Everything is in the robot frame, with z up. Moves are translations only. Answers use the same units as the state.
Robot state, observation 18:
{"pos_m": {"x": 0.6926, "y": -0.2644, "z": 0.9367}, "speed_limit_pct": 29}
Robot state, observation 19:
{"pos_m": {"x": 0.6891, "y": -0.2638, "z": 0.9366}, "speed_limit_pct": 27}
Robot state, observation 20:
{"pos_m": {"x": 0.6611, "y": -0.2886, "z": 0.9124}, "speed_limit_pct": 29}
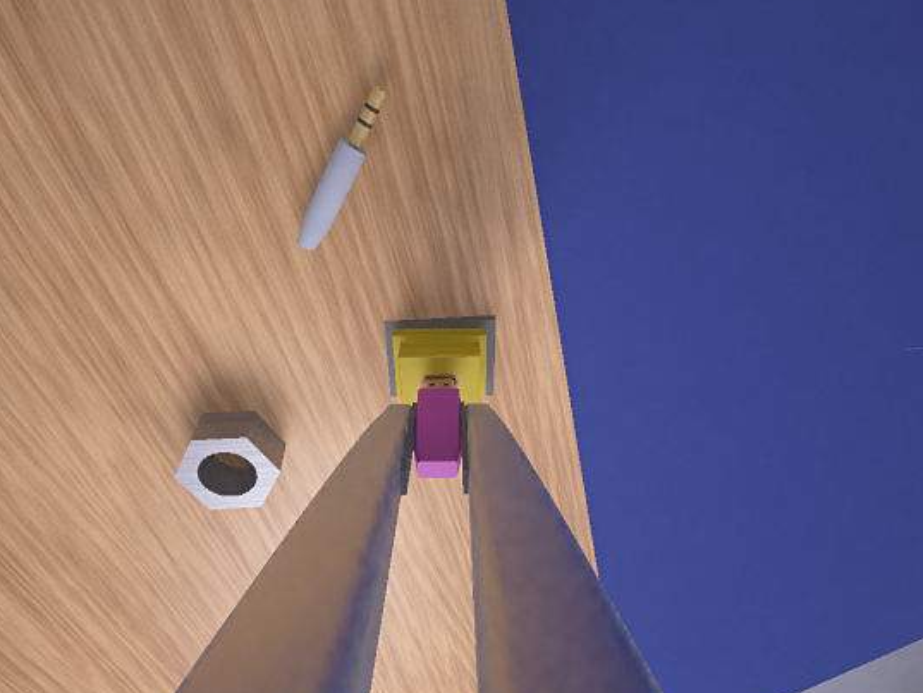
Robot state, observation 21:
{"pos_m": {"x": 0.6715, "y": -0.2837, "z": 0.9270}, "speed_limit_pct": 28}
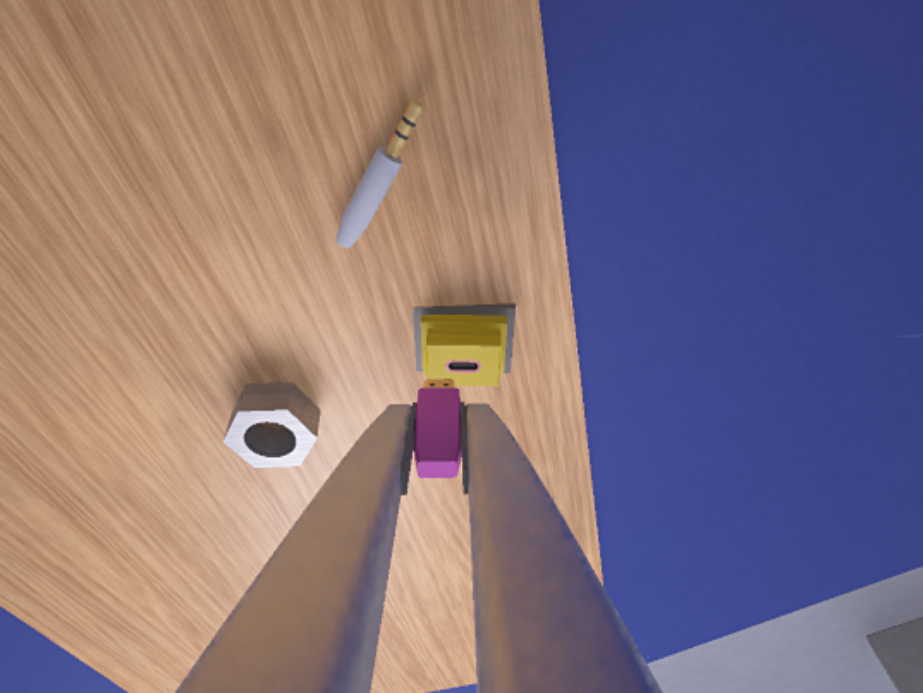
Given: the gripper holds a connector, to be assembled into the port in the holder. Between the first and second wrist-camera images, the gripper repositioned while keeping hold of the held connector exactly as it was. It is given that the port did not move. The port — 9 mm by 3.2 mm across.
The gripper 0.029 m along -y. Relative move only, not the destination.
{"x": 0.0000, "y": -0.0290, "z": 0.0000}

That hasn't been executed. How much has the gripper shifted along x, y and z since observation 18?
{"x": -0.0211, "y": -0.0193, "z": -0.0097}
